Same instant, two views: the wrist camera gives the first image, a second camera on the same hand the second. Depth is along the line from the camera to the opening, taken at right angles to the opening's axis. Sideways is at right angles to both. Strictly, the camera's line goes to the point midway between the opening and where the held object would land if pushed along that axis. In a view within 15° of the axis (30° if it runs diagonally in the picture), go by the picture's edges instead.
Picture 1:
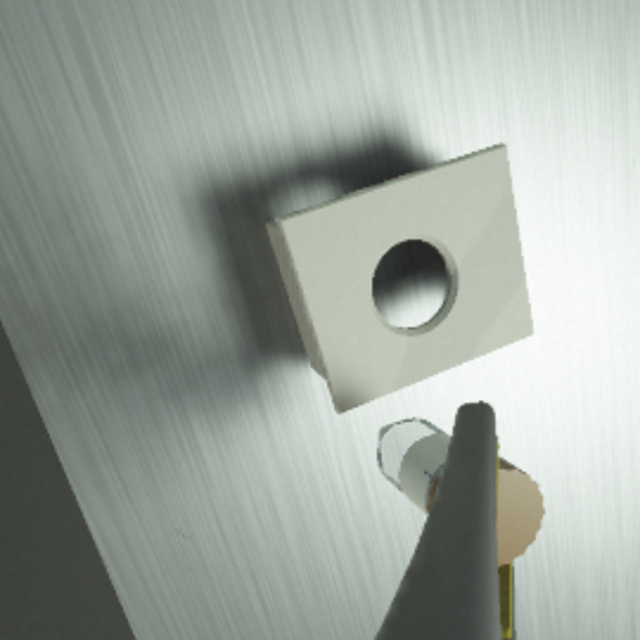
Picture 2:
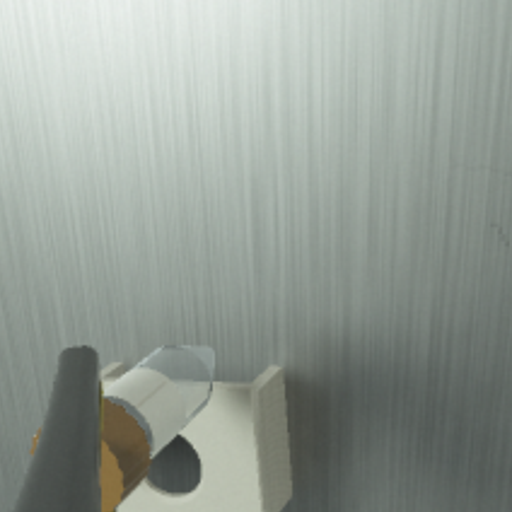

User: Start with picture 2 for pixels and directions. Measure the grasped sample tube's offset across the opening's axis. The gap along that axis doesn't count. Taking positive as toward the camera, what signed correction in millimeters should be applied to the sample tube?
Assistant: -27.4 mm
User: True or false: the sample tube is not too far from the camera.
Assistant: True
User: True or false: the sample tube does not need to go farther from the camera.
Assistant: False
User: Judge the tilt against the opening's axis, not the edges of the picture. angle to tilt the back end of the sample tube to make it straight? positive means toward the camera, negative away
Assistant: +2°
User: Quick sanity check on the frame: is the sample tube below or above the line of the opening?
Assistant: Above
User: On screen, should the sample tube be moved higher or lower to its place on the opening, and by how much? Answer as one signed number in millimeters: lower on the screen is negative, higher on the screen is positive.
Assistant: -11.2 mm
